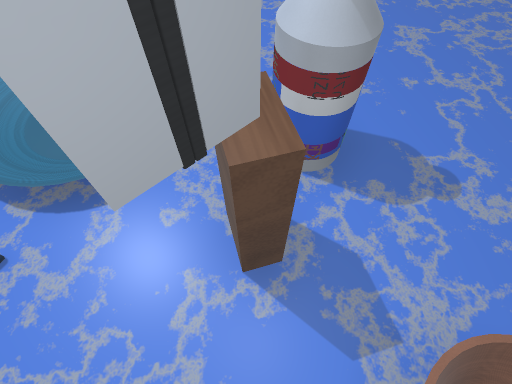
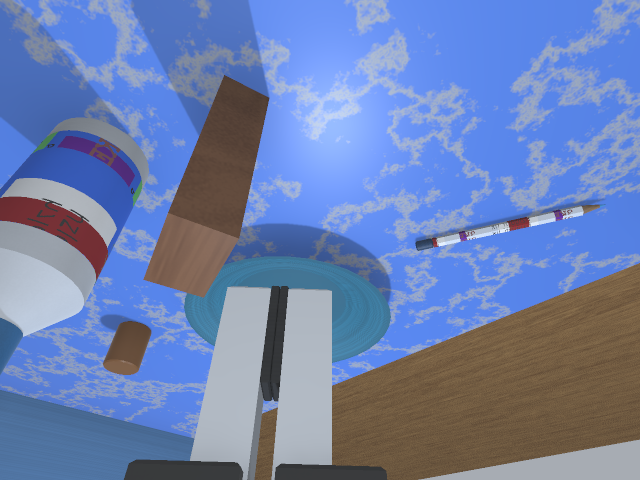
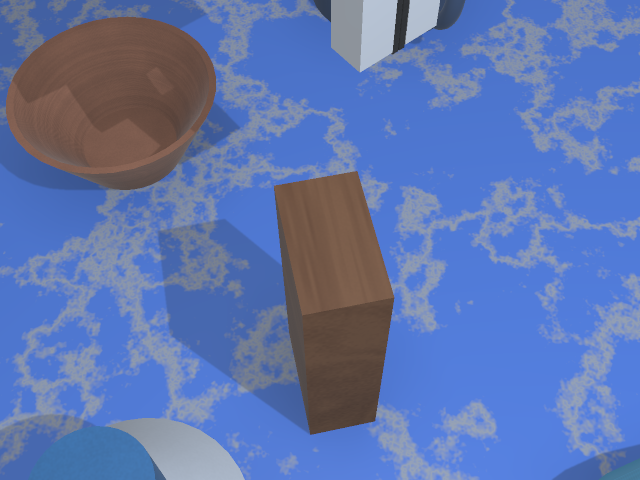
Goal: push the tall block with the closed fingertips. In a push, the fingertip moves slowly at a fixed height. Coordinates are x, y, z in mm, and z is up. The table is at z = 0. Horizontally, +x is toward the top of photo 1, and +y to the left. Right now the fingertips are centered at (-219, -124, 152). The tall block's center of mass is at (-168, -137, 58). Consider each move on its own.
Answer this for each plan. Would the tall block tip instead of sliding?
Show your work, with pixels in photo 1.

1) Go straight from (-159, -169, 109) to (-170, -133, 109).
Center of mass: (251, 192)
Path: (323, 110) to (239, 127)
The push is 109 mm up, and the edge of the base is 14 mm past the center of mass.
Tipping takes table friction over about 0.1, and most tables have more.
Answer: Yes.

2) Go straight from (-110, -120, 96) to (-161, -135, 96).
Center of mass: (251, 192)
Path: (220, 68) to (245, 133)
The push is 96 mm up, and the edge of the base is 24 mm past the center of mass.
Tipping takes table friction over about 0.2, and most tables have more.
Answer: Yes.
